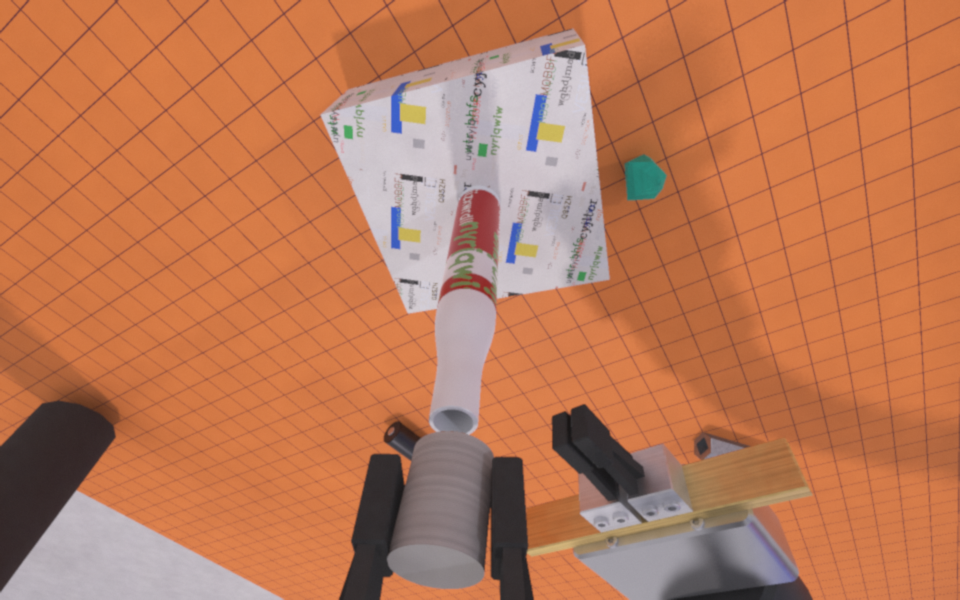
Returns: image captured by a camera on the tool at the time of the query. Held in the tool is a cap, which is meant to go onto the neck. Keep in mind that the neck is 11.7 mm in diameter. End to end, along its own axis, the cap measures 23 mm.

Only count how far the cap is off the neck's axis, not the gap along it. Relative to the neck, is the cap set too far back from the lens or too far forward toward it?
Too far forward toward the lens, 1.2 mm.
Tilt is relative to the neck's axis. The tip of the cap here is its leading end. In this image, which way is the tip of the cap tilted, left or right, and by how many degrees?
Right, 3 degrees
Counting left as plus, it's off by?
-1.1 mm
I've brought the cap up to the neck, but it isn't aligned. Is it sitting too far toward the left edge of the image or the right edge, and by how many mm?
The right edge, 1.1 mm
